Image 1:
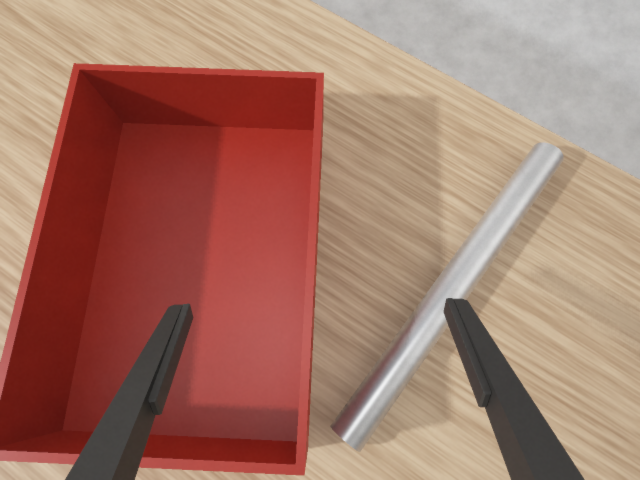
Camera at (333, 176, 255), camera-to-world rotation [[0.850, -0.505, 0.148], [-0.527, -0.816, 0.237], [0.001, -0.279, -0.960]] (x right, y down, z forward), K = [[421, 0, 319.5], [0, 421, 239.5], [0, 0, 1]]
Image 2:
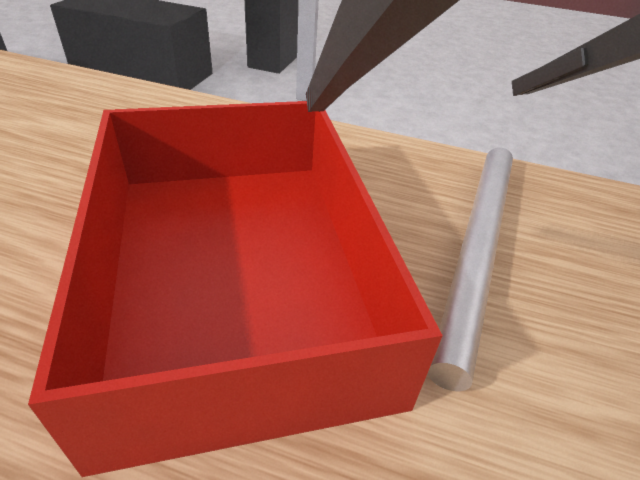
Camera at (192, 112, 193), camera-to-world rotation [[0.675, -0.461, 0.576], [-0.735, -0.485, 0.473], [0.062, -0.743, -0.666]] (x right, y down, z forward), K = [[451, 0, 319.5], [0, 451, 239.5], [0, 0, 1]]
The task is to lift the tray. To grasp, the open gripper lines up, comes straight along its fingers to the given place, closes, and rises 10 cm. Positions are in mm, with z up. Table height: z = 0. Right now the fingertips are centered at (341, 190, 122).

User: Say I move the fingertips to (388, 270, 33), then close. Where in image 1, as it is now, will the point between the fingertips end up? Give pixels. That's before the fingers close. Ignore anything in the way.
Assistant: (315, 166)

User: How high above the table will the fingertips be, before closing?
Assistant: 33 mm

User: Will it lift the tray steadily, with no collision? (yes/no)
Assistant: yes
